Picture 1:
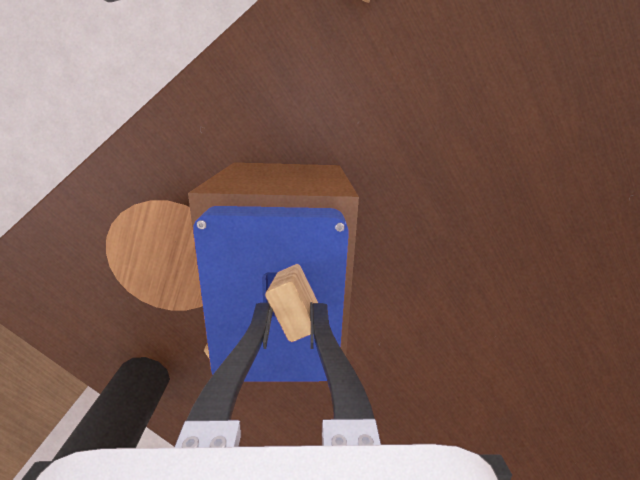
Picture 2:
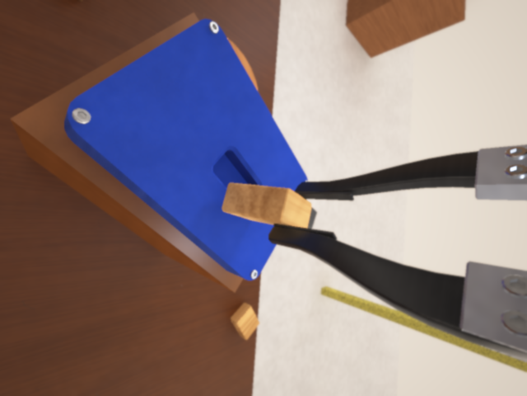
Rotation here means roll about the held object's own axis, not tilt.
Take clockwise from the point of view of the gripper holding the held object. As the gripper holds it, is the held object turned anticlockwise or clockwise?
Anticlockwise

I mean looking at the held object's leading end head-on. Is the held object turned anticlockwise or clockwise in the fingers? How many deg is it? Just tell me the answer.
26° clockwise

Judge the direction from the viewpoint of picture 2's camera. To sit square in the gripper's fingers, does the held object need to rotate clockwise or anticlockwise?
Clockwise
